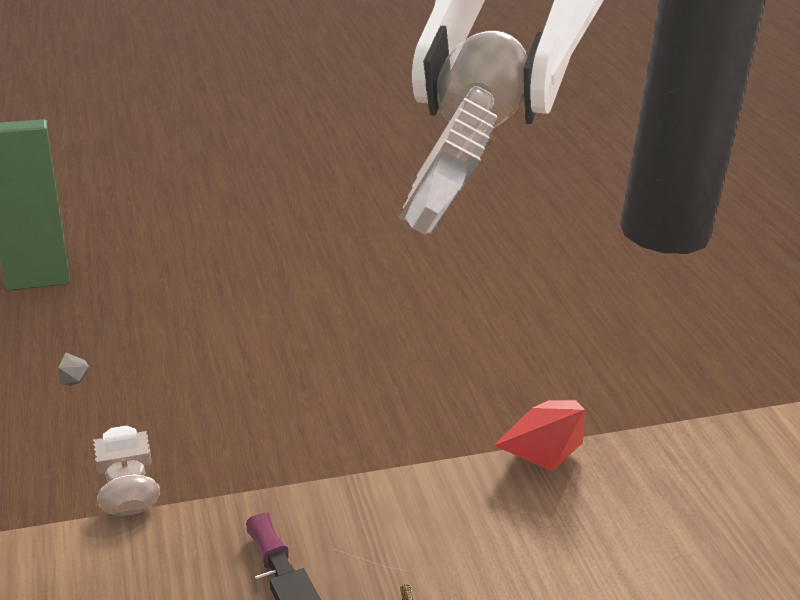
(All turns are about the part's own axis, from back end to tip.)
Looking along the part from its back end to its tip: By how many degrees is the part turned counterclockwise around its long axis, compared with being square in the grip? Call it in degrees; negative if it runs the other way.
29.6
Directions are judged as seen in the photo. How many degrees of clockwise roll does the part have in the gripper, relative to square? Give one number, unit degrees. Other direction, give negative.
29.6
